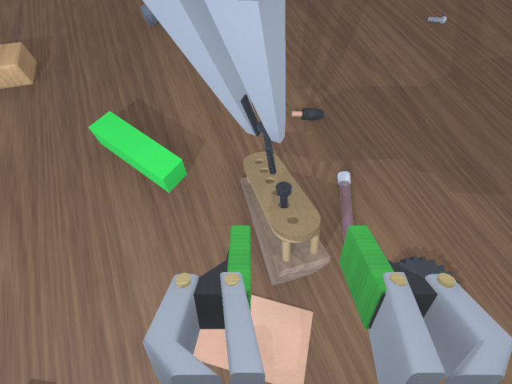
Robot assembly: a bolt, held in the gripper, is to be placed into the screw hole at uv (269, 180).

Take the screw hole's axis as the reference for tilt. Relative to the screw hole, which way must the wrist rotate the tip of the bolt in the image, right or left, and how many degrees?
Left, 6 degrees
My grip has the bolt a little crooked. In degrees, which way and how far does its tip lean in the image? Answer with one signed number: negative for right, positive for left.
-6°
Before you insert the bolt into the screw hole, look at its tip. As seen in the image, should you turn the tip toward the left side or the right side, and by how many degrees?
The left side, 6 degrees
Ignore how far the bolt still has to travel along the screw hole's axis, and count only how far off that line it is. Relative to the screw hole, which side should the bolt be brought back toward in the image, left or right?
Left
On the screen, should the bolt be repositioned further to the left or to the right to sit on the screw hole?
It should be repositioned further to the left.
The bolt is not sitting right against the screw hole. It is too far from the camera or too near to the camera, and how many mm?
Too far from the camera, by 4.1 mm.
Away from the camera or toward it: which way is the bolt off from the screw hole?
away
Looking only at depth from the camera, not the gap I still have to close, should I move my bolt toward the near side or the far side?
Toward the near side.
